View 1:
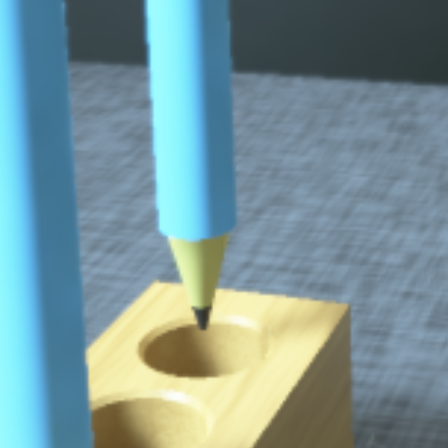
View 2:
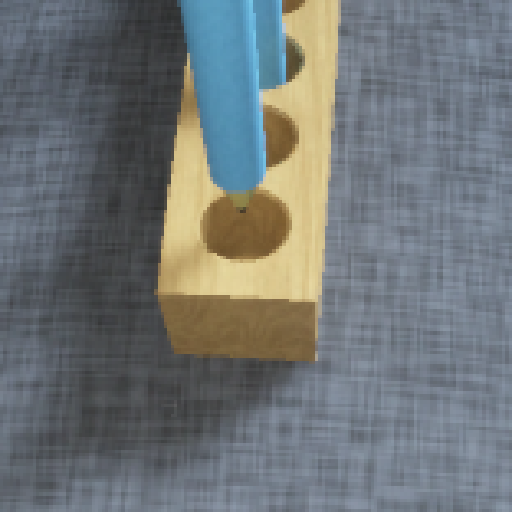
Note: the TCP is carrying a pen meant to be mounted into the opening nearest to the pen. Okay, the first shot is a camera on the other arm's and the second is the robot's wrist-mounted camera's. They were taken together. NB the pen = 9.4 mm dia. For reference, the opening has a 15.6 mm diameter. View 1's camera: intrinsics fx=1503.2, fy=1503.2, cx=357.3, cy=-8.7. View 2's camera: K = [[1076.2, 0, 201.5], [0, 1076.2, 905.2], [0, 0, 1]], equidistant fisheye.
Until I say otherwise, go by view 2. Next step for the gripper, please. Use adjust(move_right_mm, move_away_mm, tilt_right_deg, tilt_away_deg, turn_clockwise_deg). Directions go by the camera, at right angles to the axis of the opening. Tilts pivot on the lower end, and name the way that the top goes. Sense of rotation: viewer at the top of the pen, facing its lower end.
adjust(-0.1, -1.0, 0, 0, 0)
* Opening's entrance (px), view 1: [206, 344]
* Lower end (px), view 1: [203, 328]
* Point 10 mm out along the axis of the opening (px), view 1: [203, 270]
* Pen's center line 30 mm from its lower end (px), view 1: [192, 95]
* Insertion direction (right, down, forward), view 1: [0.02, 0.97, 0.24]
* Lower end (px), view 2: [242, 211]
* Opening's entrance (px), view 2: [243, 223]
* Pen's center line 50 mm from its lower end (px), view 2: [220, 33]
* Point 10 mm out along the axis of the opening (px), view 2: [239, 194]
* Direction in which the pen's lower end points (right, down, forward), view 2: [0.09, -0.08, 0.99]
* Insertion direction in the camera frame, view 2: [0.09, -0.08, 0.99]
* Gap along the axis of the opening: 2.8 mm
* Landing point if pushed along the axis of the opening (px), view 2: [243, 219]
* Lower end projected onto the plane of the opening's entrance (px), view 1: [204, 348]
